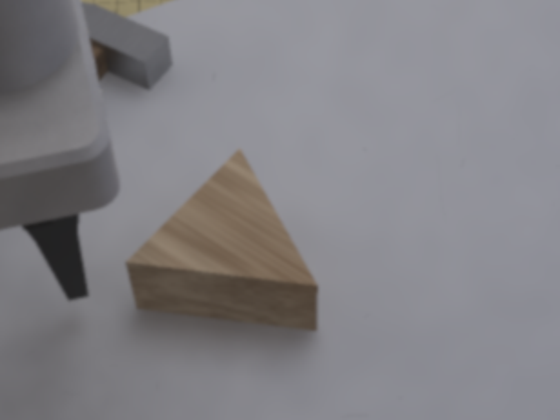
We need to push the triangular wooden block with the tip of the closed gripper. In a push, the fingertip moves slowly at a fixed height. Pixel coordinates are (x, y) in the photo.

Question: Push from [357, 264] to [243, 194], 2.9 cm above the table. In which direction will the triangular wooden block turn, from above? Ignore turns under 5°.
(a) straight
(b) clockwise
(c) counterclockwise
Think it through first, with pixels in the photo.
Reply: In the photo, it goes mostly left.
The center of mass is at [230, 254]. Projected to the push's height, it's at [228, 241].
The push's line passes above the center of mass.
Pushing left, above the center of mass, turns it counterclockwise.
Answer: c
